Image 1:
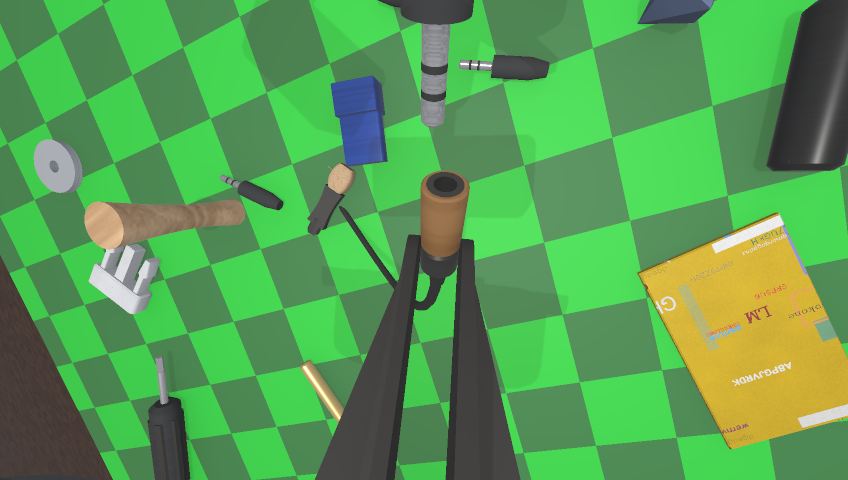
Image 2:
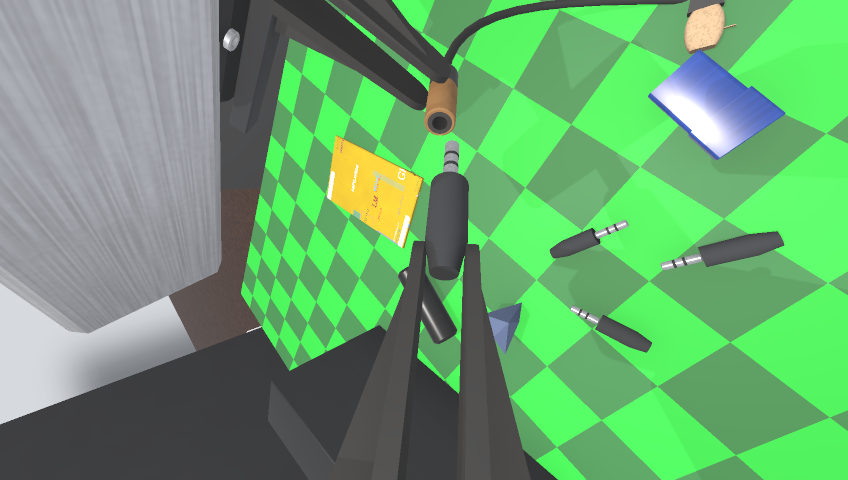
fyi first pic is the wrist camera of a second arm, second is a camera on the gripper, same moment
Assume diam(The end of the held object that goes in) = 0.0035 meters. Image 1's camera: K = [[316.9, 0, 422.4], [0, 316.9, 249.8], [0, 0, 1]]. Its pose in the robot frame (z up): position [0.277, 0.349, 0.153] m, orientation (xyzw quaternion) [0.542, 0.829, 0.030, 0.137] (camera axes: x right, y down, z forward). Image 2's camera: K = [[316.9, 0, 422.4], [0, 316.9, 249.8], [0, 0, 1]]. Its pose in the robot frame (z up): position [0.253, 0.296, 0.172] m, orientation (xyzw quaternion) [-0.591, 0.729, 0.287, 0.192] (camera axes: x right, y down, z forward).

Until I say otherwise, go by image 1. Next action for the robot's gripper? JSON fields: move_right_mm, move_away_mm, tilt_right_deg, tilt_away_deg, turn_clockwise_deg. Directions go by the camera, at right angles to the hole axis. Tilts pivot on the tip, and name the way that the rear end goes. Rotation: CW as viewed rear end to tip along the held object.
{"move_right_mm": 2.7, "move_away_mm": -2.6, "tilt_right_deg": 0, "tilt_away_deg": 0, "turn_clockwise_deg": 0}
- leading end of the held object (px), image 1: [432, 123]
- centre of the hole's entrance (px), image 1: [445, 184]
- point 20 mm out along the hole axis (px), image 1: [456, 55]
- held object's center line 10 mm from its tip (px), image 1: [435, 50]
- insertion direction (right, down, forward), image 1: [-0.01, 0.62, 0.78]
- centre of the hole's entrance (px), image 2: [439, 123]
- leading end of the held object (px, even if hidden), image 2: [452, 144]
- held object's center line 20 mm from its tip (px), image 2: [448, 206]
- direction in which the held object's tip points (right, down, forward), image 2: [0.09, -0.84, 0.54]
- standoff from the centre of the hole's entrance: 9.5 mm
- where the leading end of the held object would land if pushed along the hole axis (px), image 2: [453, 121]
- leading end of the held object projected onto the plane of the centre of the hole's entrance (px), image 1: [430, 173]
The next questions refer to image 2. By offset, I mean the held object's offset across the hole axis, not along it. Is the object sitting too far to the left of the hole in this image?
No
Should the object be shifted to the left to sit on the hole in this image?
Yes
